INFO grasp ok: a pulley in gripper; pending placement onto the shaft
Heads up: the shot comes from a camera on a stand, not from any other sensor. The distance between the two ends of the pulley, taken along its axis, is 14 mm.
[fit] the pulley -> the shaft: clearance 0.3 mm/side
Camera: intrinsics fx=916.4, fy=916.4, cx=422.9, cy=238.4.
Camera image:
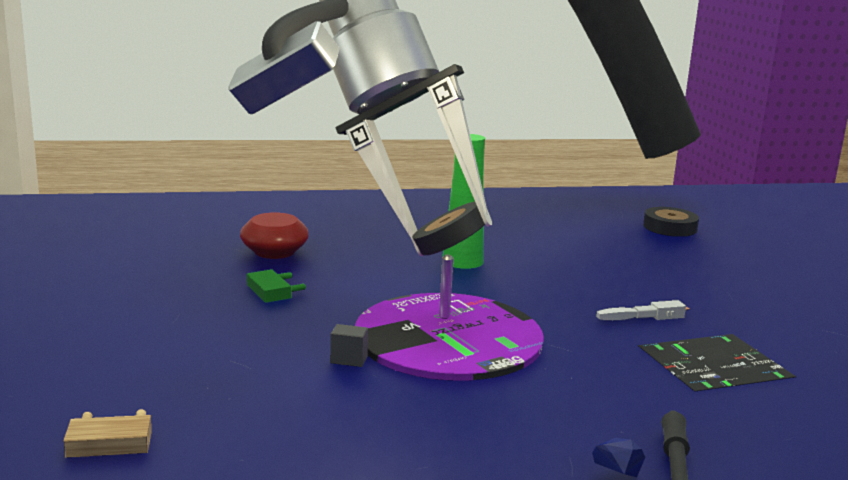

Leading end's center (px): [454, 237]
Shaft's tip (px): [448, 255]
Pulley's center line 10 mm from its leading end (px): [447, 225]
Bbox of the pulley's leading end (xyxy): [421, 219, 487, 256]
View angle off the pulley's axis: 79°
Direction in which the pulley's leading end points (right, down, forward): [0.47, 0.87, 0.17]
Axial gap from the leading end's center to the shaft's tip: 14.2 mm
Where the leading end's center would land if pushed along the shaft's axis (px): [453, 256]
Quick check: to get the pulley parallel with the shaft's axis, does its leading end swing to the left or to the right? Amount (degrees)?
Left, 31°
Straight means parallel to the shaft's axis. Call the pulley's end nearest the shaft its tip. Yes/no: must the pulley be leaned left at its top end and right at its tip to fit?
no
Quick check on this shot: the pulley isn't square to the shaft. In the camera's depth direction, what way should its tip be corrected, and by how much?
Away from the camera, 6°
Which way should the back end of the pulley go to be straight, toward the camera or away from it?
Toward the camera, by 6°.
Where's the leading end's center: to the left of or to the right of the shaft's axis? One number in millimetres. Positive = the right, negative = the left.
3.8
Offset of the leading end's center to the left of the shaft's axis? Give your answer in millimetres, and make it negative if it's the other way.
-3.8
